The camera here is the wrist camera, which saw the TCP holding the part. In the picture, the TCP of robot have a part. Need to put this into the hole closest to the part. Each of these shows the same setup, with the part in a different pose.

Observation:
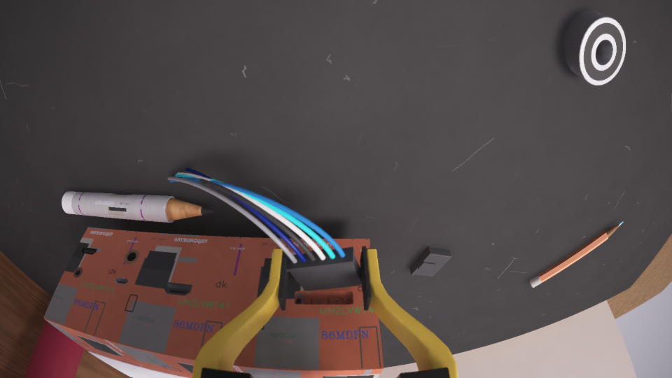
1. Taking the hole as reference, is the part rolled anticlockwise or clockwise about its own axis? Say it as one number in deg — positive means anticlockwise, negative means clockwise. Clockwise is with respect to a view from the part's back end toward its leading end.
-4.3

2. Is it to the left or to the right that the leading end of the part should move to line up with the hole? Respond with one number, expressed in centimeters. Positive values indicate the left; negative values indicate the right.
0.44

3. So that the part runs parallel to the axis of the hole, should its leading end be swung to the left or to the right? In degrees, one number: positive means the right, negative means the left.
-19.1

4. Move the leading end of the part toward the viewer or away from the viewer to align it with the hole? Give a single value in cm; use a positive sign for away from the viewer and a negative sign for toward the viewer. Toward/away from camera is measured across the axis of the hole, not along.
-0.15

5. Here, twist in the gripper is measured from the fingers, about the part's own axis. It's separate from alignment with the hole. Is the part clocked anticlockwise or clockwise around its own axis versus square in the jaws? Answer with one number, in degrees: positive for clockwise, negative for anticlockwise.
4.3

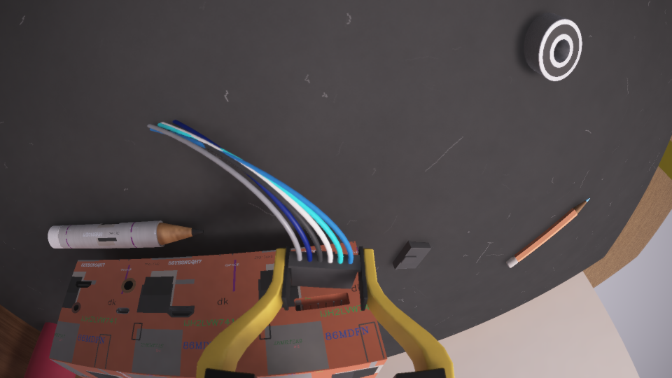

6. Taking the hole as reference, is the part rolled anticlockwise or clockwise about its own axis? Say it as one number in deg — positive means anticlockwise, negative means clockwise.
-9.6

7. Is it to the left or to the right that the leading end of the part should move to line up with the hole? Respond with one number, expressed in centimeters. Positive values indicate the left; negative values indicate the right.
0.00

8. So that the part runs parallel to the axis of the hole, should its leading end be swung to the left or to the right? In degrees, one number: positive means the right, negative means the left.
4.3

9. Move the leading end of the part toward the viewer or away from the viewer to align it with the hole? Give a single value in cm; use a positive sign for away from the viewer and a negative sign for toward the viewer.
0.03

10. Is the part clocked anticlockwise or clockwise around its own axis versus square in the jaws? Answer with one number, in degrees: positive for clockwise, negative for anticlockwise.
1.3

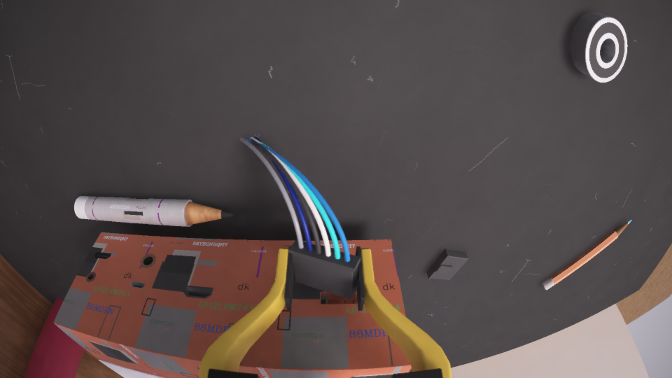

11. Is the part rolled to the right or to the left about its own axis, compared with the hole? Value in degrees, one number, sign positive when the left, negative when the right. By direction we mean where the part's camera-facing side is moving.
24.4

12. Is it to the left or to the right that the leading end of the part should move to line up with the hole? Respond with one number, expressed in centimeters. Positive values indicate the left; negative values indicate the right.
-1.14

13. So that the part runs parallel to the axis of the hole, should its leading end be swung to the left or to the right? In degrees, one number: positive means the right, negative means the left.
-2.4

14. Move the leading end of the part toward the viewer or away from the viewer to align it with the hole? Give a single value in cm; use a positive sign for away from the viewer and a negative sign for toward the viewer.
0.16

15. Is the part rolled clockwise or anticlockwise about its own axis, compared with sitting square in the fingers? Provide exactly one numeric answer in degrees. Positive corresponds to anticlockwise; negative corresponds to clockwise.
-24.6

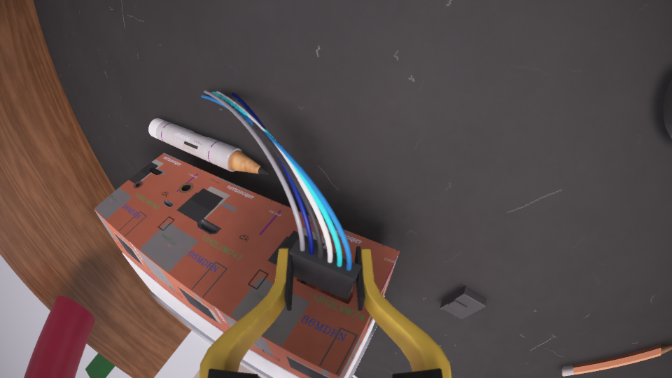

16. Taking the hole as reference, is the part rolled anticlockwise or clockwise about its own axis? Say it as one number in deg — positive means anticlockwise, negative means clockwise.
3.0

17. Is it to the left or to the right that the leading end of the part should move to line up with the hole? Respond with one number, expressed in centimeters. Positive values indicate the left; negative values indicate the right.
-0.12

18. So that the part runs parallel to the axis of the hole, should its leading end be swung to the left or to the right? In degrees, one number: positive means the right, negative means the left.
2.9

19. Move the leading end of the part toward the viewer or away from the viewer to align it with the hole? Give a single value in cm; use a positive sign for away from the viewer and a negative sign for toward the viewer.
0.22

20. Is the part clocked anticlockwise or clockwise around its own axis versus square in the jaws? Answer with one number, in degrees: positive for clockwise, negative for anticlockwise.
24.7

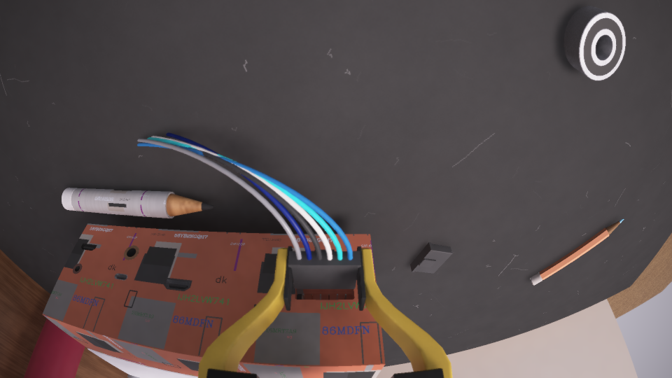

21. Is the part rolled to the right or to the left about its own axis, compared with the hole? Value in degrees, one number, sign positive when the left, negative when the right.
0.0

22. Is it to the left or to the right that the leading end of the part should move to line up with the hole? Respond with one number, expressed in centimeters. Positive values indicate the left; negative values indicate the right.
0.00

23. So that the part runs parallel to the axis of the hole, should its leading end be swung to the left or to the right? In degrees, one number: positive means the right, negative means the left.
0.0

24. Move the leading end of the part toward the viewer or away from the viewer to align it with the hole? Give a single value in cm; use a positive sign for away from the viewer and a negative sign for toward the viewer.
0.00

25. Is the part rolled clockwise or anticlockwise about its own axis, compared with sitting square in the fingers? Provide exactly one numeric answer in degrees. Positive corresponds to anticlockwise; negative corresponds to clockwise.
0.0

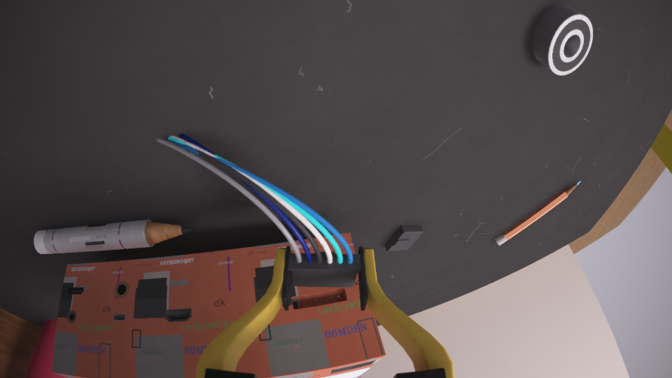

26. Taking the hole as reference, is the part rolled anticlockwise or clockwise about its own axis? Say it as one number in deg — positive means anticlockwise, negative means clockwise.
-11.6

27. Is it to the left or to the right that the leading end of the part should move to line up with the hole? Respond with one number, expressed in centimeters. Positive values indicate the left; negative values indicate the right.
0.16

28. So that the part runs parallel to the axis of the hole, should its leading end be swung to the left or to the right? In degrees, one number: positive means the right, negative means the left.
0.0

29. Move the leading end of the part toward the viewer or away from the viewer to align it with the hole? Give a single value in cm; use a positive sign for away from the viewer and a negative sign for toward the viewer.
-0.17

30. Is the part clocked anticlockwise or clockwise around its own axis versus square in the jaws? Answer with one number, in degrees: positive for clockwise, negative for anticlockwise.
0.1

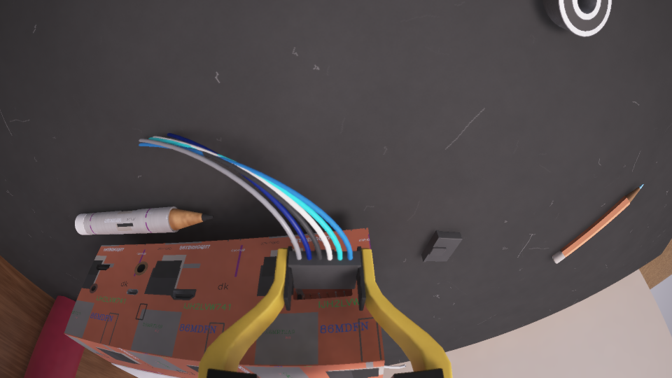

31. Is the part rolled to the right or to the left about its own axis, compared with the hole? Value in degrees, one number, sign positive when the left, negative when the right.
0.6

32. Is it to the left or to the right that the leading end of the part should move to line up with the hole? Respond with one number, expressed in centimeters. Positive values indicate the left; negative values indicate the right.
0.22

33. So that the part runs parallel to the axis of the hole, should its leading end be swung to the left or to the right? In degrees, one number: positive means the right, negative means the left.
8.0

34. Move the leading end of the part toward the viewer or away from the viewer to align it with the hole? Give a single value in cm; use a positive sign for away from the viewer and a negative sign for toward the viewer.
0.07

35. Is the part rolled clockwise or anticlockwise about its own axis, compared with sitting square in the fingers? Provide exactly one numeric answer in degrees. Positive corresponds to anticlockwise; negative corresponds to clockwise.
0.0

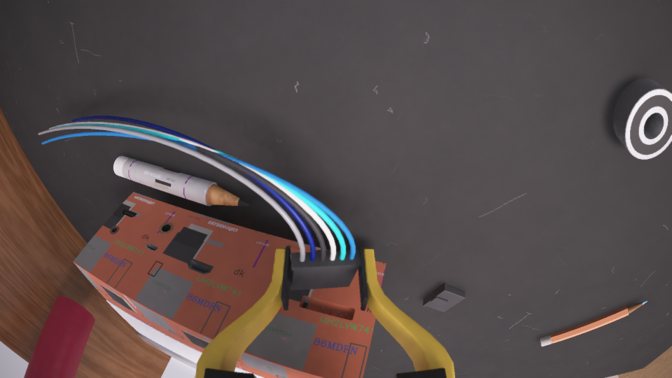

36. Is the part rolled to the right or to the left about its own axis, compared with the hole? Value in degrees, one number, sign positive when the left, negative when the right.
-25.4

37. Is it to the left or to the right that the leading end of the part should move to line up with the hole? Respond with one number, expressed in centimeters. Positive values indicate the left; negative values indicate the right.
-0.50

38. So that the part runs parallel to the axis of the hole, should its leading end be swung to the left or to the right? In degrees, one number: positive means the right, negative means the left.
7.7

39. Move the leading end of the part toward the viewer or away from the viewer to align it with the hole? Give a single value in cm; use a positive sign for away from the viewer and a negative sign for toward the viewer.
-0.10

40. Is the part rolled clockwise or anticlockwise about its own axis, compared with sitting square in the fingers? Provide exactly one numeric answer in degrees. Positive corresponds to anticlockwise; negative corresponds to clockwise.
9.7
